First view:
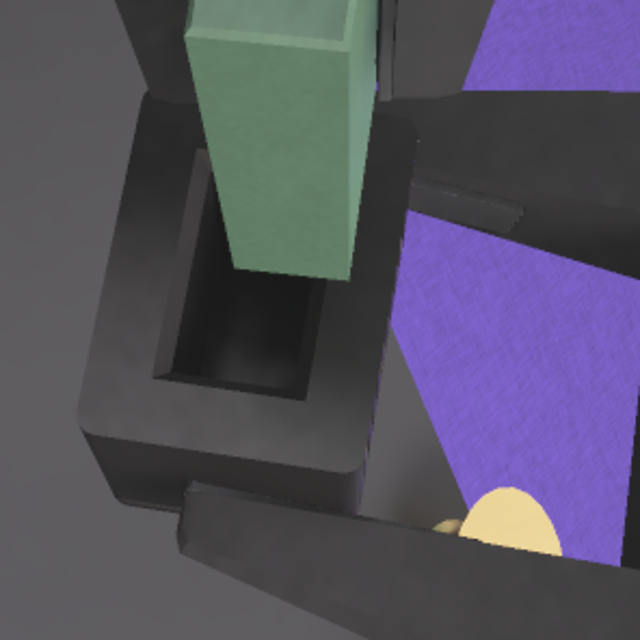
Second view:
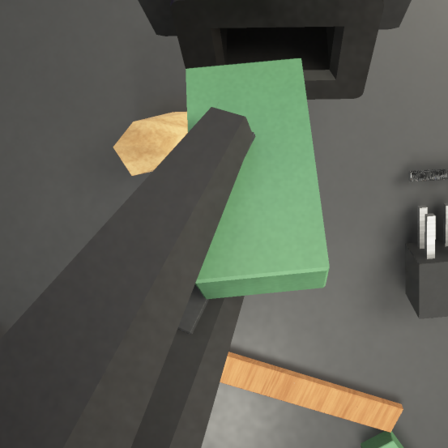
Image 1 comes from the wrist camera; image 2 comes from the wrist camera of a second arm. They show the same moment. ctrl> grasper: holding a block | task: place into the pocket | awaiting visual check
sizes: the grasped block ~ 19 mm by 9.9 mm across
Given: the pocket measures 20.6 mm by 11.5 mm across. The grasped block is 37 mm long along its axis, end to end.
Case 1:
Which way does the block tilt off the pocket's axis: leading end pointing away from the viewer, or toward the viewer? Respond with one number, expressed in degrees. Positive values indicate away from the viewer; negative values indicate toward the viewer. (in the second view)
-1

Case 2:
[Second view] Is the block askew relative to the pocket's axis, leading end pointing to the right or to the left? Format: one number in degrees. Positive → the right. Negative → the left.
-4

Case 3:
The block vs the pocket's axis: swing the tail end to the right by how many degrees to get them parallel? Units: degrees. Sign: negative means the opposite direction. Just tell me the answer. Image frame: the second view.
-4

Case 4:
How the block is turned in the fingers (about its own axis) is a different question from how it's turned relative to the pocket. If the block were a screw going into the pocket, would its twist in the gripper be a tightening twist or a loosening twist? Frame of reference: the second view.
It would be a tightening twist of 8 degrees.

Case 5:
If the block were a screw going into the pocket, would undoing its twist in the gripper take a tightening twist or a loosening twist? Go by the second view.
It would take a loosening twist of 8 degrees.

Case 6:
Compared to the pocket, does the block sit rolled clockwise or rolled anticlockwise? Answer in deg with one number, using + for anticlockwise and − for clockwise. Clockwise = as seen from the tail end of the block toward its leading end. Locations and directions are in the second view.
2

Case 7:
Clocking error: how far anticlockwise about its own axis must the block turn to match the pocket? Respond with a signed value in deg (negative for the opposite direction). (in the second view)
-2

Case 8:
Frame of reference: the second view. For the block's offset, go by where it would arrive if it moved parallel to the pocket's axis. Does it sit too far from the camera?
No.

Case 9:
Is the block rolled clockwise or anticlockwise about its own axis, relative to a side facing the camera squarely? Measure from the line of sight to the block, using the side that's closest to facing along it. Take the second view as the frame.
Anticlockwise

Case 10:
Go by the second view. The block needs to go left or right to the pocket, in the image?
Right

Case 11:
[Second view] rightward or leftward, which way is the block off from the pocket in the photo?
leftward
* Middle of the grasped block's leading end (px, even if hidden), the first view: (306, 172)
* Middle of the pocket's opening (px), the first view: (250, 272)
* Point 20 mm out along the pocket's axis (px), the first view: (238, 157)
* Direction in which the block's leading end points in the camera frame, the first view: [0.06, 0.13, 0.99]
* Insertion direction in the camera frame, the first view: [0.03, 0.20, 0.98]
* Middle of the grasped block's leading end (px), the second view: (246, 80)
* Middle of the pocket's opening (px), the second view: (277, 56)
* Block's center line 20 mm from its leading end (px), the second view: (254, 184)
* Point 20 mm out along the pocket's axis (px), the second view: (279, 147)
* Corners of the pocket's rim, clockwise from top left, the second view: (219, 34), (335, 32), (329, 75), (225, 77)
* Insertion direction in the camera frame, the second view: [-0.02, -0.93, 0.38]
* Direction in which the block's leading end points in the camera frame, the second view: [-0.09, -0.93, 0.36]
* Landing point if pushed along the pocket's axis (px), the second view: (246, 39)
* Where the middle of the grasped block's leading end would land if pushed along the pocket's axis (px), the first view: (306, 223)
